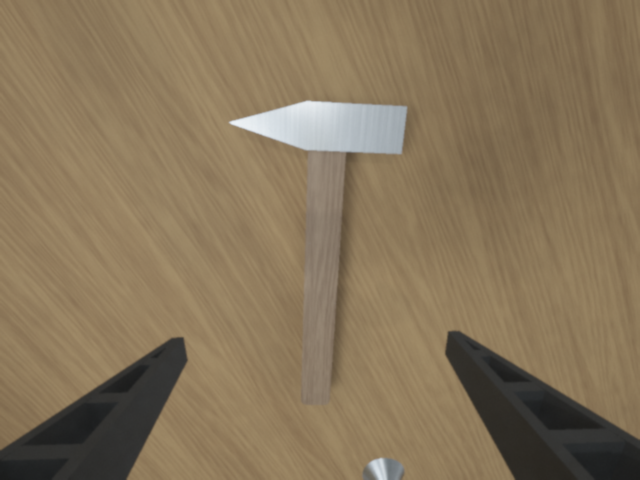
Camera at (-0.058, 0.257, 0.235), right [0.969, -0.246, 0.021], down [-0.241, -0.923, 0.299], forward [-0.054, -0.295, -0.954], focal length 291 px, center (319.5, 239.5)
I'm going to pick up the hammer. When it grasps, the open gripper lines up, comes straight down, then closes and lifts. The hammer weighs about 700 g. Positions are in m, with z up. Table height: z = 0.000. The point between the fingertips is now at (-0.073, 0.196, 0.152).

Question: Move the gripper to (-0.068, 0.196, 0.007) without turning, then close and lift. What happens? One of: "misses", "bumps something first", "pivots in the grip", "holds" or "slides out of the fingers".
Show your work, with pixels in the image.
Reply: Open fingertips: (267, 229) and (375, 227)
Their height above the table: 0.007 m
Way in: clear.
The fingers overlap it by 0.015 m from their tips.
Width at the pads: 0.026 m
Once gripped, the pads press on it head-on.
Weight: about 700 g
Center of mass: (331, 150), 0.060 m horizontally from the middle of where it's gripped
That's more twist than the pads can resist.
Answer: pivots in the grip
